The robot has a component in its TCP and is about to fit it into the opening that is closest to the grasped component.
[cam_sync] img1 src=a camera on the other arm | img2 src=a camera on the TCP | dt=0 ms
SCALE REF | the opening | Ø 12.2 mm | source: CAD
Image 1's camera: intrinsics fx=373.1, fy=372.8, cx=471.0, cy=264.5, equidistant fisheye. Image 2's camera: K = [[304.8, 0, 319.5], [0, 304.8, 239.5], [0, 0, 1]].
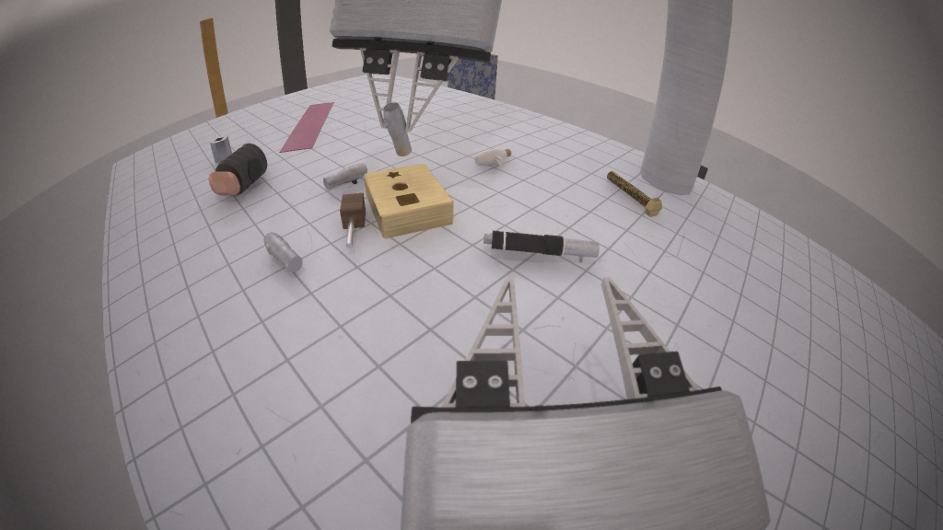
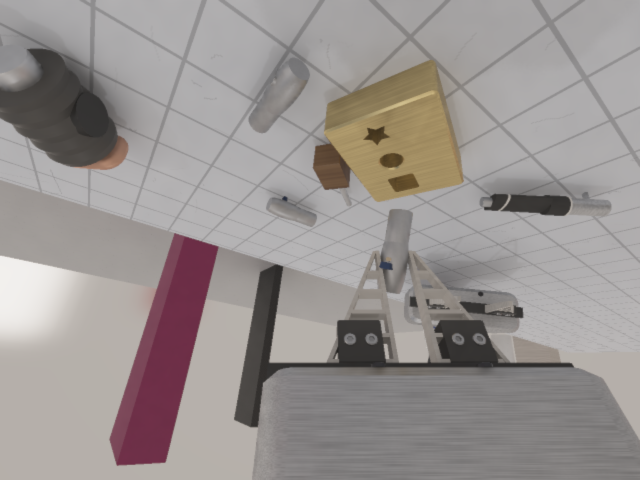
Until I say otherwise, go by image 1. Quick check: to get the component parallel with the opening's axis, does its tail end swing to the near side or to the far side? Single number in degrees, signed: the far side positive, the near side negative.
17
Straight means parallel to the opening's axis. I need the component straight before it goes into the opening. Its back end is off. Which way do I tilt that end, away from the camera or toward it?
Away from the camera.
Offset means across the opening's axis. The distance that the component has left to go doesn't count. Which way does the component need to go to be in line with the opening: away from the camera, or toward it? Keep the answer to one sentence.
It needs to go away from the camera.
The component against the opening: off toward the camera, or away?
toward the camera
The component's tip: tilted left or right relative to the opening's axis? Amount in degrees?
right, 11°
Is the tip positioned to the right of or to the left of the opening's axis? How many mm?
right, 4.3 mm
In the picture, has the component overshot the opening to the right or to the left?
It has overshot to the right.
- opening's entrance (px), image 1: x=400, y=186
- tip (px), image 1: x=404, y=151
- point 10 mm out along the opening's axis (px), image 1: x=399, y=174
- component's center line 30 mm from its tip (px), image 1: x=394, y=118
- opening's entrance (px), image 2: x=391, y=161
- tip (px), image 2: x=401, y=211
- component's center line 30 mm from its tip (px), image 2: x=391, y=272
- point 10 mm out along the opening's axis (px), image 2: x=391, y=177
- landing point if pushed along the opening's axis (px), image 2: x=400, y=163
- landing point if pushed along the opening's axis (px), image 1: x=405, y=187
